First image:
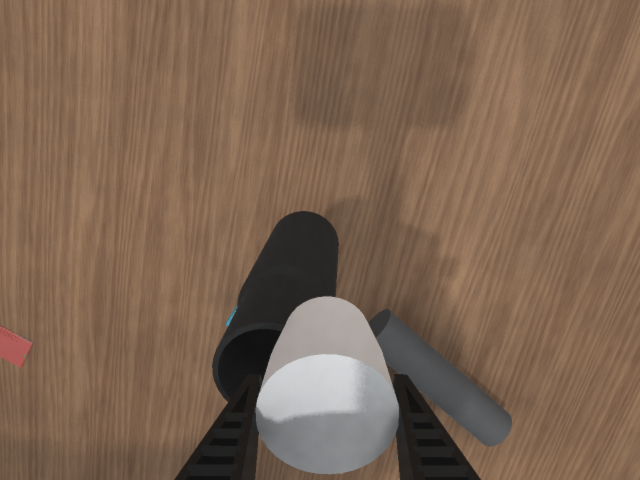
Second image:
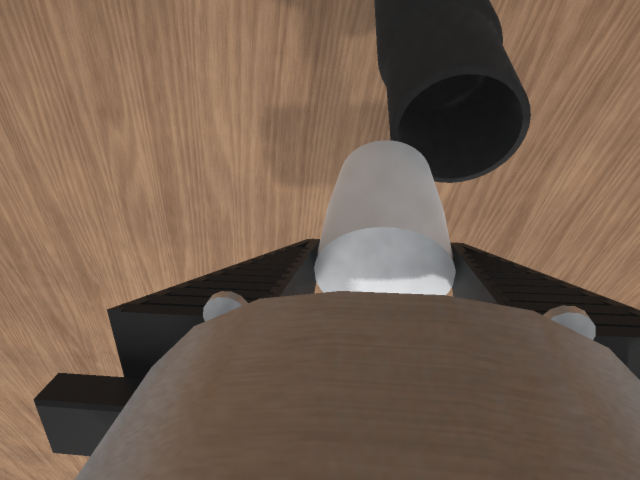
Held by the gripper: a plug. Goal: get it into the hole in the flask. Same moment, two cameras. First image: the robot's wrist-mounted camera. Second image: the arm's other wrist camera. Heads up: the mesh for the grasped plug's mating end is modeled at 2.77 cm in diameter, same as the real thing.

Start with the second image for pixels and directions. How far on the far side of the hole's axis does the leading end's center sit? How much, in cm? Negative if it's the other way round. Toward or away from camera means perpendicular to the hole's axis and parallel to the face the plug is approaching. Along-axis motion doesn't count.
0.95
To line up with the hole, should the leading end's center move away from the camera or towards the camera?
towards
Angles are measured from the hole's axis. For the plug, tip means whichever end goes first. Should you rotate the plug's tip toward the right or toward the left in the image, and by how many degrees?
Toward the left, 2°
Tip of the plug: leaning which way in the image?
Right
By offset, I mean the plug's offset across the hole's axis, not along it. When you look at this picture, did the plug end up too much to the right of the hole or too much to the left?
left
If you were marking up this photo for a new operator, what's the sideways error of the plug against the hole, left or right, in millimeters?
Left, 19.2 mm
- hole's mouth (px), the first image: (267, 373)
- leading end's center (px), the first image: (327, 335)
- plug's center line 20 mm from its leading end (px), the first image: (327, 379)
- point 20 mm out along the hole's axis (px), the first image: (253, 421)
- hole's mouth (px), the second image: (458, 131)
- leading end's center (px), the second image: (384, 177)
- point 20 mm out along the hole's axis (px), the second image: (472, 185)
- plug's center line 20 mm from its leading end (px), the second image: (383, 232)
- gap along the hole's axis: 0.07 cm
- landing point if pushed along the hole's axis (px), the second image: (384, 176)
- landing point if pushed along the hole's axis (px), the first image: (327, 334)
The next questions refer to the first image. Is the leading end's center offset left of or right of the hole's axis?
right
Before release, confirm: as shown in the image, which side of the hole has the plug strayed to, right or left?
Right
